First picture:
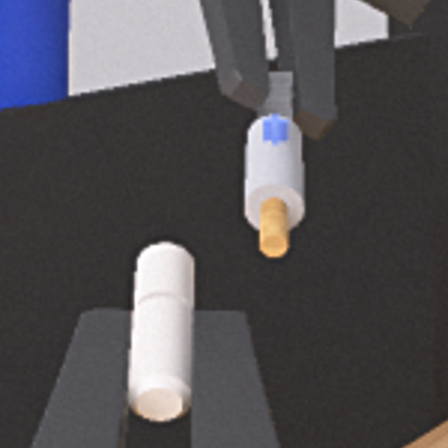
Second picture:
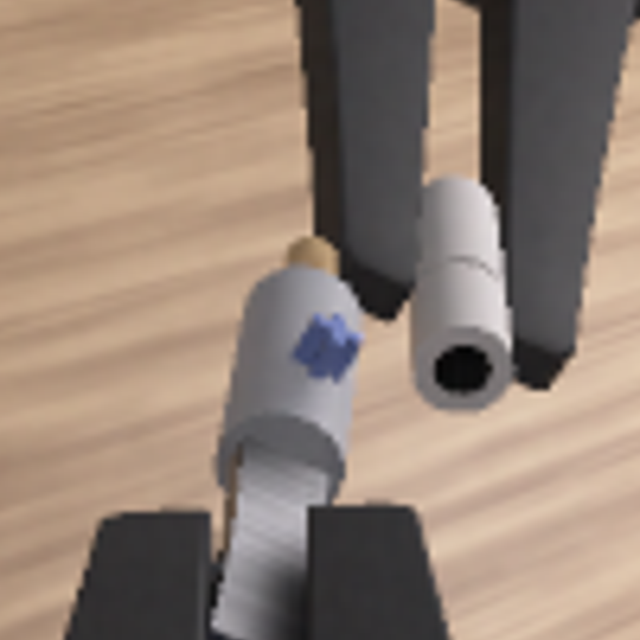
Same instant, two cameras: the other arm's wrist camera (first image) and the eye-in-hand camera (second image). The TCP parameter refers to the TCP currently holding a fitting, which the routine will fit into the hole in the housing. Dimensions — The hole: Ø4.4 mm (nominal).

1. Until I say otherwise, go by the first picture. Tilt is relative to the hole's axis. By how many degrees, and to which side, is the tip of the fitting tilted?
3° to the left
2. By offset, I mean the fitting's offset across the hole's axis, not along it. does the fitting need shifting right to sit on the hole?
no
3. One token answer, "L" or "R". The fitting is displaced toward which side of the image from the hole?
R
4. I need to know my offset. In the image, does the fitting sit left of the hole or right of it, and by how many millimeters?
Right of it, 15 mm
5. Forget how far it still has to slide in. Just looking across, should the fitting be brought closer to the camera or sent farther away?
farther away
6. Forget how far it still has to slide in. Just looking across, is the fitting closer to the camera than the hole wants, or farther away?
closer
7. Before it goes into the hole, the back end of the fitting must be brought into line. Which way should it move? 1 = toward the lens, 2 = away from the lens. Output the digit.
1
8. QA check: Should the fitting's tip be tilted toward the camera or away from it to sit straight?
The tip should be tilted 2° away from the camera.
